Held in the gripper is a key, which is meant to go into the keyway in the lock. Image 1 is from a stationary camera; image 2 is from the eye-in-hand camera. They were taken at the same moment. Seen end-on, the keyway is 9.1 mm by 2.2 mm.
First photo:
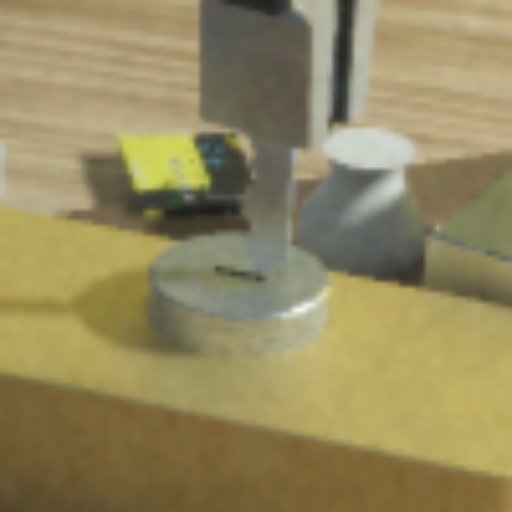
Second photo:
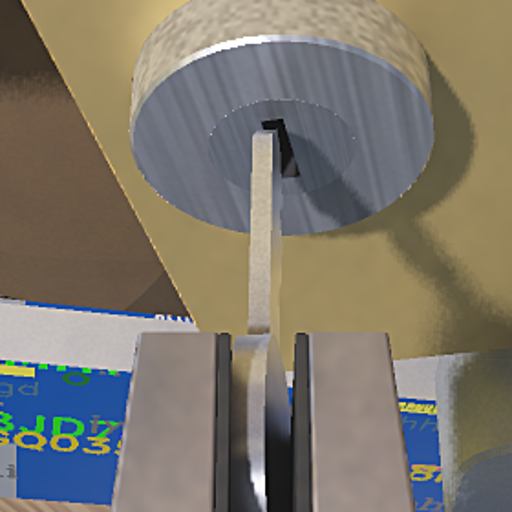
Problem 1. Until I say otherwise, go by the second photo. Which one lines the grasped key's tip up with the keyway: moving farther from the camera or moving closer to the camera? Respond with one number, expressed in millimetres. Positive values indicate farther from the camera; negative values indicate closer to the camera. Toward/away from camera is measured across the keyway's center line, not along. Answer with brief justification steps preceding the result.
The second photo: leading end at (269, 138), keyway at (281, 149)
The first photo: leading end at (262, 269), keyway at (239, 274)
Let g be the gap along the axis, d the offset away from the second photo's camera, and s the offset to the right in the second photo
s ≈ -1.2 mm
In the second photo it looks -1.0 mm out along the axis: 0.77 g + 0.64 d = -1.0
In the first photo it looks 3.7 mm across the axis (right is positive): -0.89 d - 0.46 s = 3.7
Solving: g = 1.6 mm, d = -3.5 mm
Answer: 3.5

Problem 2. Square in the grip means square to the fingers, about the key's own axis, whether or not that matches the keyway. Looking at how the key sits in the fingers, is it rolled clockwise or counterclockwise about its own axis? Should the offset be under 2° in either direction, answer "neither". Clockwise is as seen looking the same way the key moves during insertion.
Counterclockwise

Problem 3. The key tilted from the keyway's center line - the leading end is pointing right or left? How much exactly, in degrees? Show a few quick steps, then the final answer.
Leading end at (269, 138)
30 mm back along its center line: (264, 419)
If it were straight, that would be at (268, 416)
The difference has a component of 4.2 px left
At about 11.78 px/mm, that's 4.2 / 11.78 = 0.4 mm
Its tail end leans asin(0.4 / 30) = 1° that way, so its leading end points right
Answer: Right, 1°

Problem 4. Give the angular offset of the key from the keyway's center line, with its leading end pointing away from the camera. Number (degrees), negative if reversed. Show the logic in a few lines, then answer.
If it were straight, the key would be seen about 50° from end-on
It's seen about 51° from end-on
Its tail end leans 51 - 50 = 1° farther from the camera, so its leading end points closer to the camera
Answer: -1

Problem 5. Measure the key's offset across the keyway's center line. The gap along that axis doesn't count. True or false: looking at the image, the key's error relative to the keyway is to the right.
False

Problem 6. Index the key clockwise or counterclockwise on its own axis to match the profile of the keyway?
Counterclockwise

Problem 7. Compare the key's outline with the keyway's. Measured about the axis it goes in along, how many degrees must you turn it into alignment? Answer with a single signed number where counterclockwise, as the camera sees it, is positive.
+5 degrees

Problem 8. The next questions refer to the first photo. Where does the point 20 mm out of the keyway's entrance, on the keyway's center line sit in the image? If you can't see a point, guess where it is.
(248, 166)

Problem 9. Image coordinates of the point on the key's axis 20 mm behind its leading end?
(269, 160)

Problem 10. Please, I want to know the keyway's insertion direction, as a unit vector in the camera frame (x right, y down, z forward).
[-0.09, 0.94, 0.32]

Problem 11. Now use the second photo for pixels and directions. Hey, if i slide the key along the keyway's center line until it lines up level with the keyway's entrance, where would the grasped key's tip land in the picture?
(269, 126)

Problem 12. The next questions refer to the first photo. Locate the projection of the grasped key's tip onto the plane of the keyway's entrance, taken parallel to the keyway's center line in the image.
(261, 277)
